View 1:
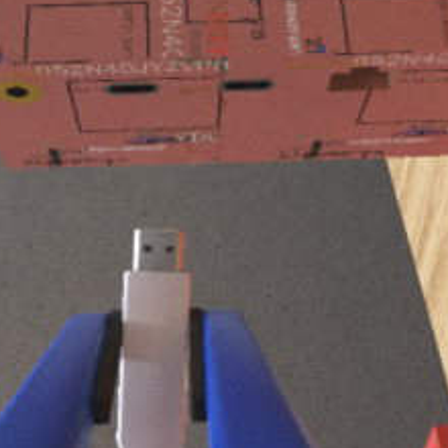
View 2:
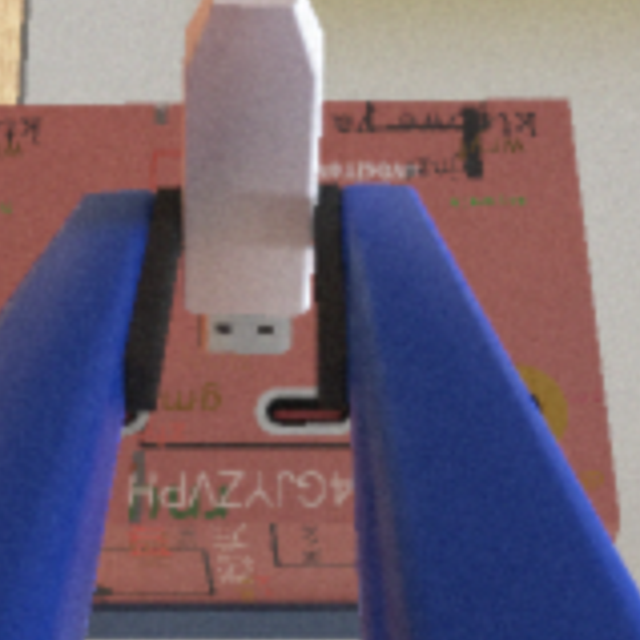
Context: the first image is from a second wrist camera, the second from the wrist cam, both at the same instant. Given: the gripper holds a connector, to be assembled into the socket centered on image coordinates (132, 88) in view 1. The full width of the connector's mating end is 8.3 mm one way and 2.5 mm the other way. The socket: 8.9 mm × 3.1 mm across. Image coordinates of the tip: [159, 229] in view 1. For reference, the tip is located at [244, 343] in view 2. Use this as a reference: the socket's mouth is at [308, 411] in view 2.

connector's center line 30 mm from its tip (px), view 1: [152, 416]
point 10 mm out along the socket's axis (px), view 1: [132, 136]
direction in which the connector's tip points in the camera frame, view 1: [0.04, -0.98, 0.19]
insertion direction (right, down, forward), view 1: [-0.02, -0.89, 0.45]
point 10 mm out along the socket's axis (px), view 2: [305, 369]
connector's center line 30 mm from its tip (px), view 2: [252, 84]
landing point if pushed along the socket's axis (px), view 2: [259, 479]
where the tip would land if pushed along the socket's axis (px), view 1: [156, 70]
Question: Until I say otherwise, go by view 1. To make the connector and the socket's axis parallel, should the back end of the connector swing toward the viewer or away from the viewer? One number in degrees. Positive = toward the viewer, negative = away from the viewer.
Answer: 16
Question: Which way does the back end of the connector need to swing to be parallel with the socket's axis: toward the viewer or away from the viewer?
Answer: toward
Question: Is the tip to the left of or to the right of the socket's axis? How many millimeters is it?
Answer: right, 4.7 mm
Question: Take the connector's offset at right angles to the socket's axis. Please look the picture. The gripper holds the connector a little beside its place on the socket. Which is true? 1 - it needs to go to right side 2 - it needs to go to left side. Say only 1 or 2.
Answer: 2
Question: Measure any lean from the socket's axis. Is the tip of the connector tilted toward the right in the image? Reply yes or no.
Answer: yes
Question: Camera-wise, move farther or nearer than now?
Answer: Farther
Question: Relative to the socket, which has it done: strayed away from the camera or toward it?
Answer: toward
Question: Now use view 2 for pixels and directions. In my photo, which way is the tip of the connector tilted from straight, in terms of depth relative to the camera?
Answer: Toward the camera
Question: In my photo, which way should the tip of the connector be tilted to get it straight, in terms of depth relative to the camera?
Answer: Away from the camera
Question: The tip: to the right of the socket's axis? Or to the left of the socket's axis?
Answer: left
